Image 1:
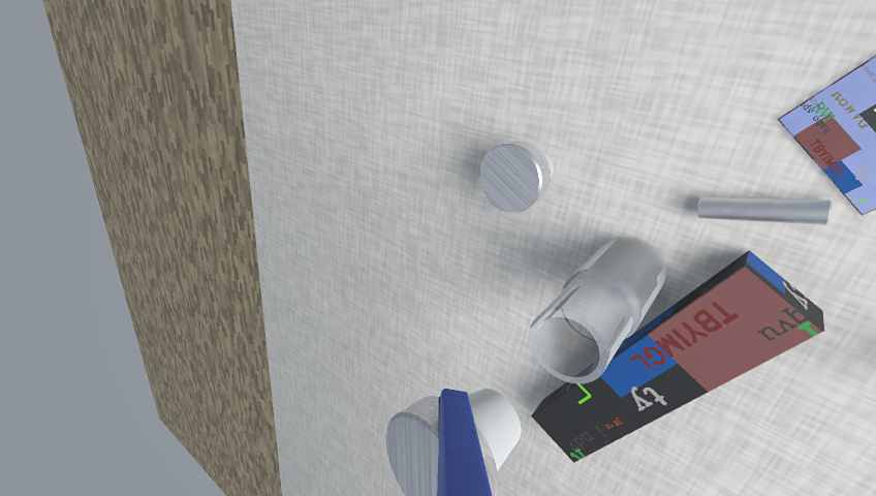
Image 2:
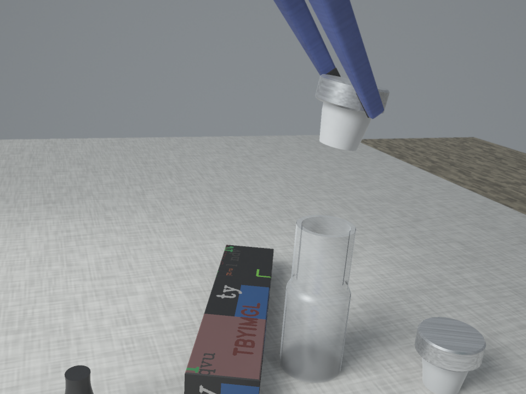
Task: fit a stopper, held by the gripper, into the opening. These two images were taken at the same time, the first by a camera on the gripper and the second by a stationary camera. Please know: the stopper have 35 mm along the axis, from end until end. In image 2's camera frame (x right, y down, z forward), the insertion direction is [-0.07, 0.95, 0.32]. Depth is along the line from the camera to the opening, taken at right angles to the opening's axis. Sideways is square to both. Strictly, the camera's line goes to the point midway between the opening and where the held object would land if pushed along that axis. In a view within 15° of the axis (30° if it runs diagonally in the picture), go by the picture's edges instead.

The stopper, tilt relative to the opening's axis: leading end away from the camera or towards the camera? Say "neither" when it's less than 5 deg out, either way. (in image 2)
neither

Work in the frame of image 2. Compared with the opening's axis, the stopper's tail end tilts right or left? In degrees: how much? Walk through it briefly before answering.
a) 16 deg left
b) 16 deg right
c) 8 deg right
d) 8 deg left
Leading end at (338, 145)
30 mm back along its center line: (352, 91)
If it were straight, that would be at (344, 89)
The difference has a component of 8.2 px right
At about 1.9 px/mm, that's 8.2 / 1.9 = 4.3 mm
Its tail end leans asin(4.3 / 30) = 8° that way, so its leading end points left
=> c

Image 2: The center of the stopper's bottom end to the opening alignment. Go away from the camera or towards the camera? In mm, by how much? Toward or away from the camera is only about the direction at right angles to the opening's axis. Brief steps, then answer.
Image 2: leading end at (338, 145), opening at (326, 225)
Image 1: leading end at (495, 416), opening at (565, 347)
Let g be the gap along the axis, d the offset away from image 2's camera, and s the offset to the right in image 2
s ≈ 1.4 mm
In image 2 it looks 44.8 mm out along the axis: 0.93 g + 0.36 d = 44.8
In image 1 it looks 34.4 mm out along the axis: 0.62 g + 0.76 d - 0.2 s = 34.4
Solving: g = 44.6 mm, d = 9.3 mm
=> towards, 9.3 mm

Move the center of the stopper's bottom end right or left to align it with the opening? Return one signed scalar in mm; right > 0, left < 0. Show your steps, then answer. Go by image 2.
Leading end at (338, 145), opening at (326, 225)
Gap along the axis ≈ 44.4 mm
Pushed straight in, it lands at (329, 220)
Its miss has a component of 2.5 px right
Scale that way ≈ 1.77 px/mm
Offset = 2.5 / 1.77 = 1.4 mm
=> -1.4

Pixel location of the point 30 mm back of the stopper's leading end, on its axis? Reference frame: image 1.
(435, 465)

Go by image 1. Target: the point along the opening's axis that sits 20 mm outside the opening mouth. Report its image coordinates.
(545, 373)

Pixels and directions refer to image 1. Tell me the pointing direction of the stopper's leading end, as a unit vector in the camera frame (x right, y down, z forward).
[0.70, -0.23, 0.67]

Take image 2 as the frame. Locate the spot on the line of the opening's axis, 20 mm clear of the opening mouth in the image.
(330, 191)

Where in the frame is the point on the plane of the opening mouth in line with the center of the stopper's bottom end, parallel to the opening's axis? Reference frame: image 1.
(548, 354)
